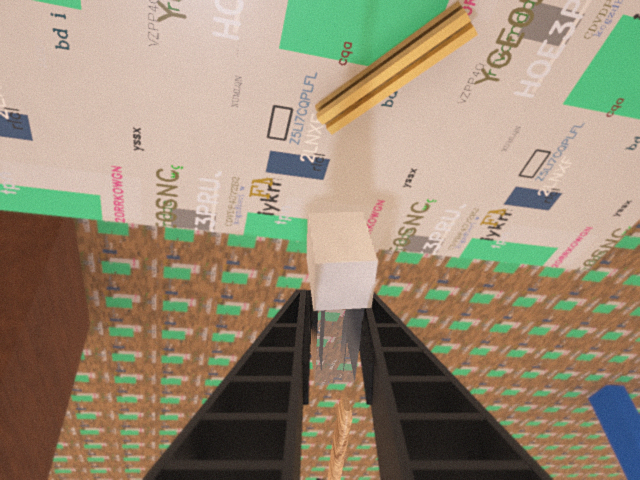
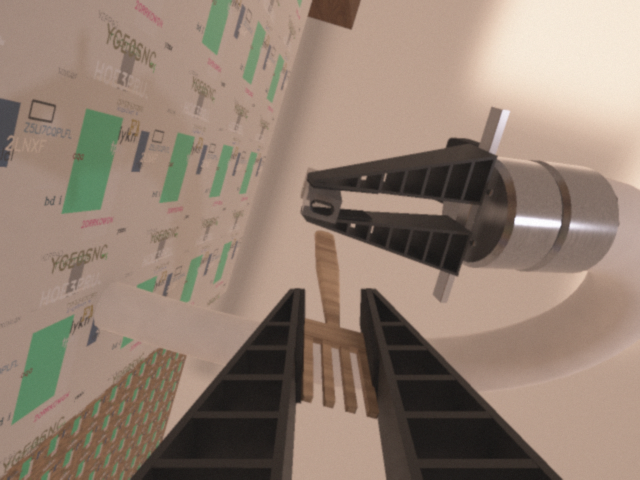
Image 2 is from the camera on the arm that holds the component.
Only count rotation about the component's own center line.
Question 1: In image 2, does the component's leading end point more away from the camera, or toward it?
Away

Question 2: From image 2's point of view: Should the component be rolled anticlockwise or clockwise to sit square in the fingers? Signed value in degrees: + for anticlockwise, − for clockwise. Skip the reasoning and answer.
16.8

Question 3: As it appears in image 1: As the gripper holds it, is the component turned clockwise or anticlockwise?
Anticlockwise

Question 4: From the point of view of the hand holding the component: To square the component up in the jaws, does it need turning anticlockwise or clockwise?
Anticlockwise

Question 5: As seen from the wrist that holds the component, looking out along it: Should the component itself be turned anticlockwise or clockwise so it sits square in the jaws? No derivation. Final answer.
Anticlockwise
